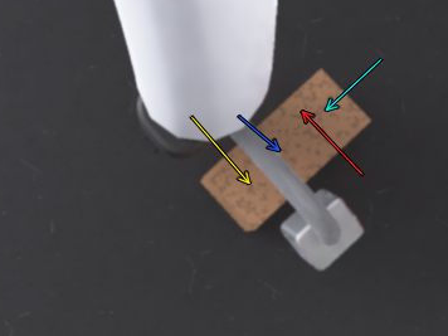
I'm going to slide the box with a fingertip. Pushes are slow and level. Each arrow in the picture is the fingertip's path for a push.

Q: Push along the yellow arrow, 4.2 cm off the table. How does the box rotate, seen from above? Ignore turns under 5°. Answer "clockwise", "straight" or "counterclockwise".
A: counterclockwise
